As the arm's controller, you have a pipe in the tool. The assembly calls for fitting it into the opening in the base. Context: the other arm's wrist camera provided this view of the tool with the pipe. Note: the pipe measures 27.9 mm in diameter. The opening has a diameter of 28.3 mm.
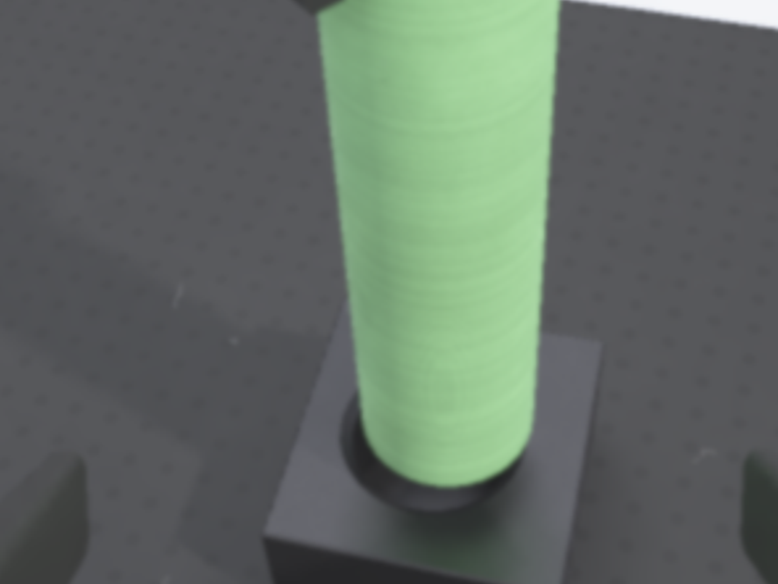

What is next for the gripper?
Move the pipe 2.6 mm left and 3.1 mm farther from the camera. Then push it straight in.
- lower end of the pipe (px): [447, 412]
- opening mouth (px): [432, 432]
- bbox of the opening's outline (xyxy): [351, 366, 514, 503]
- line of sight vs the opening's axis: 34°
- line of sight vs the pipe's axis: 34°
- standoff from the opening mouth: 10.5 mm
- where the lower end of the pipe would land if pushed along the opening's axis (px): [448, 447]
